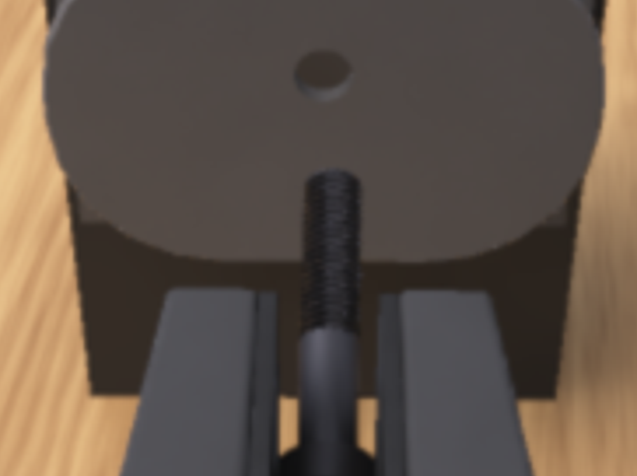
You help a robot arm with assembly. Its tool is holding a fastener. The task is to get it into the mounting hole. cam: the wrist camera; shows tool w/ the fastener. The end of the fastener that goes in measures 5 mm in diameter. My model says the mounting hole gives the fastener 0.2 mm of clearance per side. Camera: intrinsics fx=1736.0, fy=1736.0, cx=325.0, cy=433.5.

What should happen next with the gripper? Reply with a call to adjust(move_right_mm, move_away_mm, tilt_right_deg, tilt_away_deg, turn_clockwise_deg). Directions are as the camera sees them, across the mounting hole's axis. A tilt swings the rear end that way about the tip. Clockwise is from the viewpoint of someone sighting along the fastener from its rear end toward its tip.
adjust(-0.9, -0.5, 1, -19, 0)
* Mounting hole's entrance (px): (323, 75)
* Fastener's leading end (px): (333, 184)
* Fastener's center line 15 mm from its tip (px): (330, 336)
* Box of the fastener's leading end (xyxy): [304, 167, 361, 201]
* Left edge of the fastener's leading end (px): (304, 184)
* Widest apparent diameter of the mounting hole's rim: 58 px
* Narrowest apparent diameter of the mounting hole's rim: 51 px
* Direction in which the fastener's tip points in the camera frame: [0.02, -0.88, 0.47]
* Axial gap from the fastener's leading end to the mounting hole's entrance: 16.5 mm
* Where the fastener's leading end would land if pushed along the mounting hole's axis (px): (333, 80)
